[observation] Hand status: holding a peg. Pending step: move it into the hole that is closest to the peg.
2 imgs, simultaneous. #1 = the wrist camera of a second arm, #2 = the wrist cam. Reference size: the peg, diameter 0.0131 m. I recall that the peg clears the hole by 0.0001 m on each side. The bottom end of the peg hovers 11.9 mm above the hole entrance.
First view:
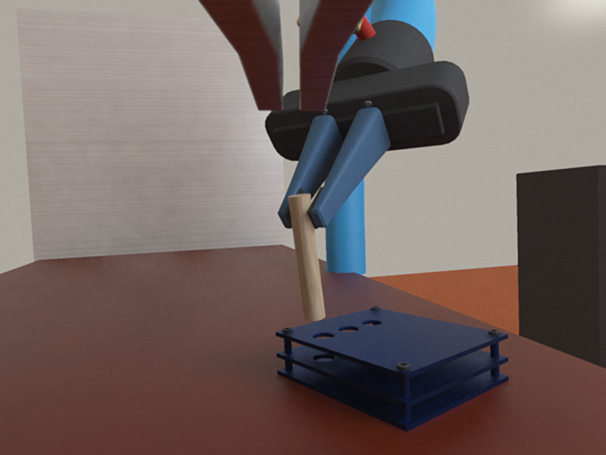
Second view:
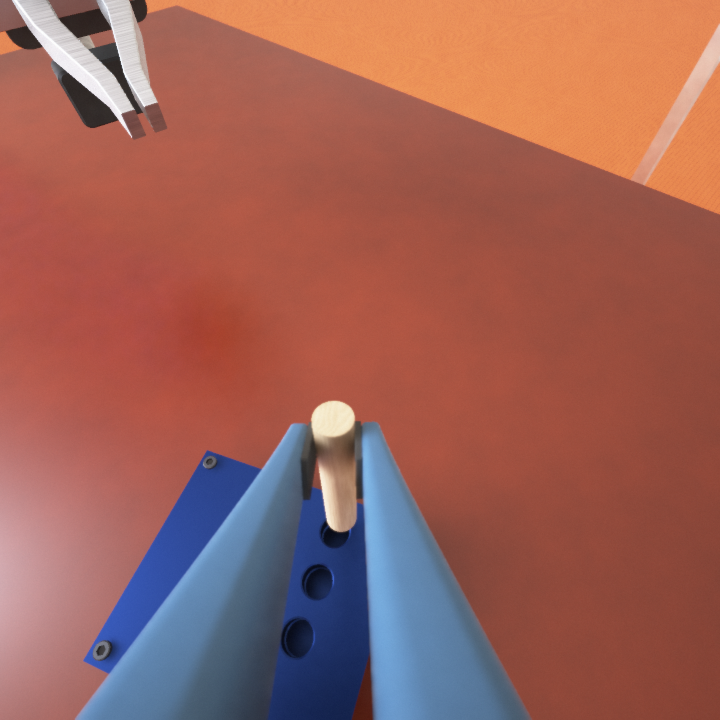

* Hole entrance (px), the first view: [323, 335]
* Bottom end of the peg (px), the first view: [314, 317]
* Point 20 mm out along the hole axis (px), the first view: [322, 303]
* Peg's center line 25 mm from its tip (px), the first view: [309, 277]
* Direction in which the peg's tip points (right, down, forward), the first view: [0.12, 0.98, 0.16]
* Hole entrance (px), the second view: [335, 531]
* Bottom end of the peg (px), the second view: [341, 516]
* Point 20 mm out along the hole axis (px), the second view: [332, 520]
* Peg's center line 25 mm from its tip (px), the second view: [339, 491]
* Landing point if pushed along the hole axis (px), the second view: [342, 523]
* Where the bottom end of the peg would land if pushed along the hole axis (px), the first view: [315, 336]
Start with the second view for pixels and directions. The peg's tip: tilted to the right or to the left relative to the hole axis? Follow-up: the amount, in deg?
1° left
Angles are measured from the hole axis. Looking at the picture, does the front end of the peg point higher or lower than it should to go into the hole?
lower
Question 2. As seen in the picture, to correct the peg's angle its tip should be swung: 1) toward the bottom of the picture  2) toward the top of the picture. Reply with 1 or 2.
2
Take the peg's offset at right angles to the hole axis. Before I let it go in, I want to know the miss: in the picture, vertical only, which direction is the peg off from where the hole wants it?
Up
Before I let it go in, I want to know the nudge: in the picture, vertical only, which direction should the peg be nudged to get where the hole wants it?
Down
